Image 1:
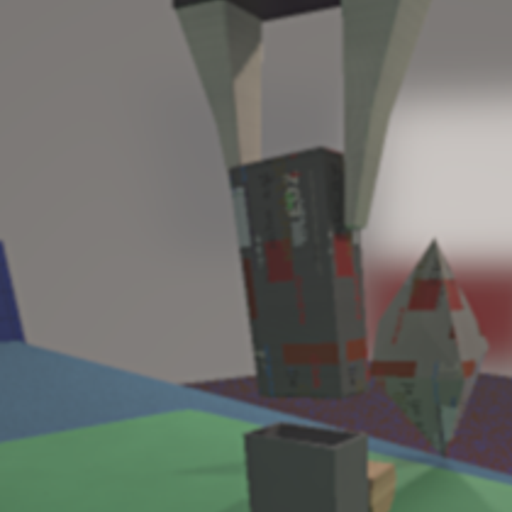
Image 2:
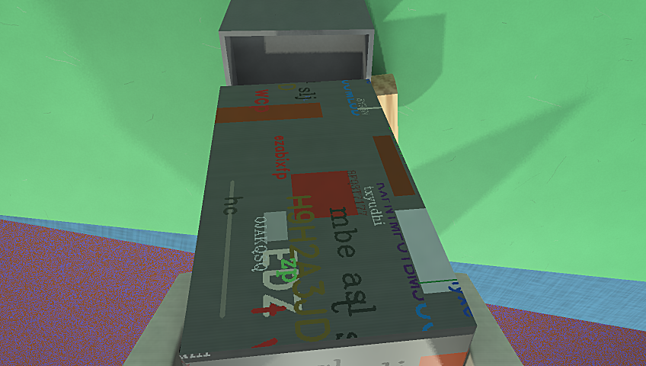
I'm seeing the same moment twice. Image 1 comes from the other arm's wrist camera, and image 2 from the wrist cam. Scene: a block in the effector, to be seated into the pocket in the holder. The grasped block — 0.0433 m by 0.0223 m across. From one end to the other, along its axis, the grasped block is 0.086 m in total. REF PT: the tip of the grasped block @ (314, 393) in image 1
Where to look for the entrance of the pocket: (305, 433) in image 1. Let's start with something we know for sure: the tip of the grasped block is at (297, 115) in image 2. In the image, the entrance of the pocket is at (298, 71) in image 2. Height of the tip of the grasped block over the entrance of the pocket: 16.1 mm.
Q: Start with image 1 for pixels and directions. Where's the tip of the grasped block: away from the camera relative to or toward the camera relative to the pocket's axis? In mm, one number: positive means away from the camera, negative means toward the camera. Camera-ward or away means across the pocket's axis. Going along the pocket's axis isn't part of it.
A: +5
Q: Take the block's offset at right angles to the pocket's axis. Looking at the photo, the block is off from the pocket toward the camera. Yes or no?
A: No
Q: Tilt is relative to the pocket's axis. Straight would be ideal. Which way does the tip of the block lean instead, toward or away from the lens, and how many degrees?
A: Toward the lens, 2°
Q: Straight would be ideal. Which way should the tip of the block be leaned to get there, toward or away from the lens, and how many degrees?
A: Away from the lens, 2°
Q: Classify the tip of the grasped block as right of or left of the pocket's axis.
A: Right
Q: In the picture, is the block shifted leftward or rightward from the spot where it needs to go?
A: It's shifted rightward.
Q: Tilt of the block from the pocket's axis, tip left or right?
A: Right
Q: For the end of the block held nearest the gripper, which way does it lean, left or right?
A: left
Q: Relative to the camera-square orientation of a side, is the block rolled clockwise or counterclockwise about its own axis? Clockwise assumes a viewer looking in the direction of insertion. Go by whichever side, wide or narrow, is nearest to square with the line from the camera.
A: Clockwise
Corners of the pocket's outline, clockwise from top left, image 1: (248, 432), (281, 422), (363, 434), (333, 446)
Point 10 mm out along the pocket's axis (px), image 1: (304, 410)
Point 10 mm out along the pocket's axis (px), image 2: (298, 85)
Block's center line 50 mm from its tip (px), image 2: (311, 228)
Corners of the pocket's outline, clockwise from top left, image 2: (224, 36), (369, 34), (364, 102), (233, 104)
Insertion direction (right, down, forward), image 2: [-0.04, -0.62, 0.78]
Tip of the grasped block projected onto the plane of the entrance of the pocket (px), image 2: (297, 90)
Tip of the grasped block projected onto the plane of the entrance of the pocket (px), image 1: (315, 430)
